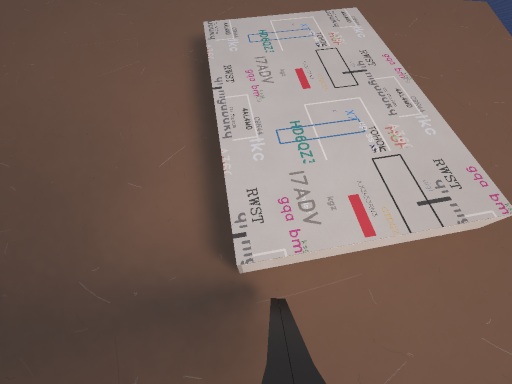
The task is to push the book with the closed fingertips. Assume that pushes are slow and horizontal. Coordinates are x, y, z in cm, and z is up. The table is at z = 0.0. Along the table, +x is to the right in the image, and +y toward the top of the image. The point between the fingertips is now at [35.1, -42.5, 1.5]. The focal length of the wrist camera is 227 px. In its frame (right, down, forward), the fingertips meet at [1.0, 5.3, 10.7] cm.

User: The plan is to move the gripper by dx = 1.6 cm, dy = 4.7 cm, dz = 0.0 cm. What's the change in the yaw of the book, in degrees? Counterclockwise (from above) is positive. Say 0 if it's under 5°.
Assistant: 0

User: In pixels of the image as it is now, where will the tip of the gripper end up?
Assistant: [301, 211]
